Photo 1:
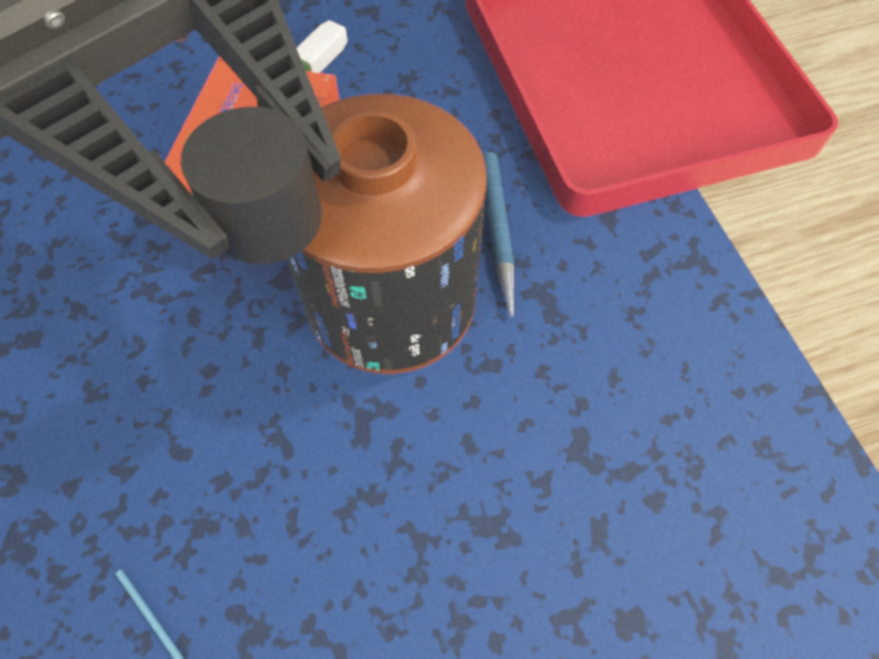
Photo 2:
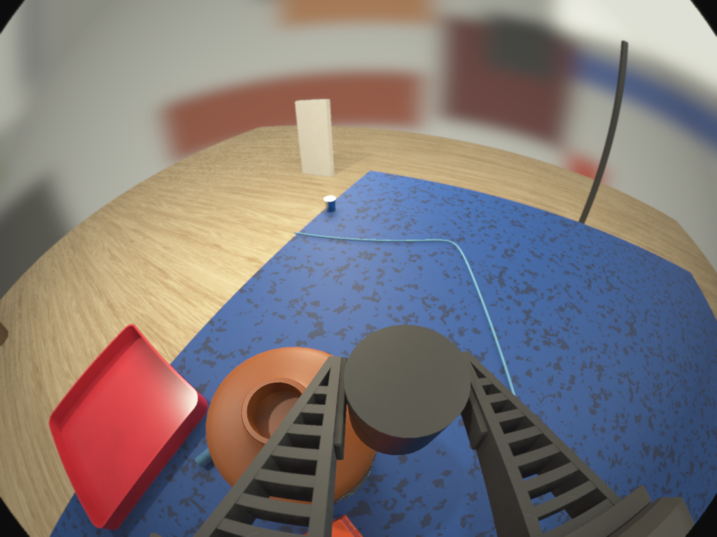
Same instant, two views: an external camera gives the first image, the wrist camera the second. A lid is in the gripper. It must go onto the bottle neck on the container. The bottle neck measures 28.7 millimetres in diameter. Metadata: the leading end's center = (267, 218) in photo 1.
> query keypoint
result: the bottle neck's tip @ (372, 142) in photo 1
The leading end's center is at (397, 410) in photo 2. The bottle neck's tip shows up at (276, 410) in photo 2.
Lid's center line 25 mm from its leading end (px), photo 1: (247, 164)
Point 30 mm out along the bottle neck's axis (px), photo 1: (363, 71)
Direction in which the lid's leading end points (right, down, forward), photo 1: [0.00, 0.46, 0.89]
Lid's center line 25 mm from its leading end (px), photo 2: (406, 382)
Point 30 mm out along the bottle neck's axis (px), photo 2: (247, 374)
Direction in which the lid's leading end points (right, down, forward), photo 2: [0.02, 0.76, 0.65]
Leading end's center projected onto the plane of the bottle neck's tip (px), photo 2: (397, 410)
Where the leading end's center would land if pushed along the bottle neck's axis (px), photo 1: (267, 218)

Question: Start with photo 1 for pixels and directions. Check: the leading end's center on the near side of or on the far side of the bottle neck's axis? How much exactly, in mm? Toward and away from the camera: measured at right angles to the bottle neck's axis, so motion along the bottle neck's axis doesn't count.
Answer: Near side, 21.9 mm

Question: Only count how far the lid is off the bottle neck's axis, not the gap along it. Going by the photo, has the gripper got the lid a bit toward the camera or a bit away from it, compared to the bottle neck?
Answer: A bit toward the camera, 21.9 mm.

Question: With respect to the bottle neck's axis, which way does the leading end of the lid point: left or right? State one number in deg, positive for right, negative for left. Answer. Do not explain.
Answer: 0

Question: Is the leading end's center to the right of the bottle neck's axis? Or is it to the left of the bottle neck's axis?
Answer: Left

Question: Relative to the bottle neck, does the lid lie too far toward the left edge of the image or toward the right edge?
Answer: It lies too far toward the left edge.
